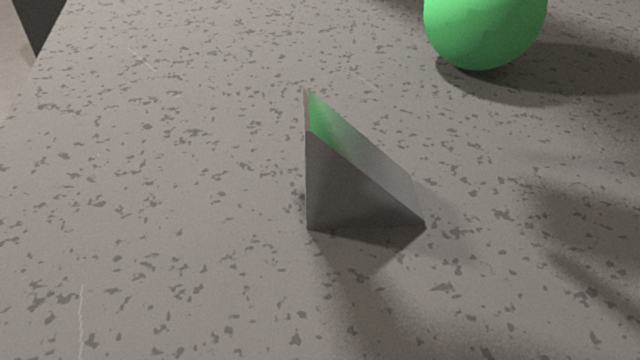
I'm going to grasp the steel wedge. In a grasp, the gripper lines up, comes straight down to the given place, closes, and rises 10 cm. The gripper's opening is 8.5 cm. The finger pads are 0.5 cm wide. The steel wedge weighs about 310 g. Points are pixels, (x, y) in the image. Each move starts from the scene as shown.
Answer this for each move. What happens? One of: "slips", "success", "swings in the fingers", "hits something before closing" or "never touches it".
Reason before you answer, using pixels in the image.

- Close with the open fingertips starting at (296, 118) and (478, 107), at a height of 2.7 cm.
Way in: clear.
Between the pads: nothing. They close 1.0 cm to the side of it.
Answer: never touches it

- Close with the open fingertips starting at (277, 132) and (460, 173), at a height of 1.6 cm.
Way in: clear.
The fingers overlap it by 1.0 cm from their tips.
They meet a corner or a slope.
That's too steep for friction to hold.
Answer: slips
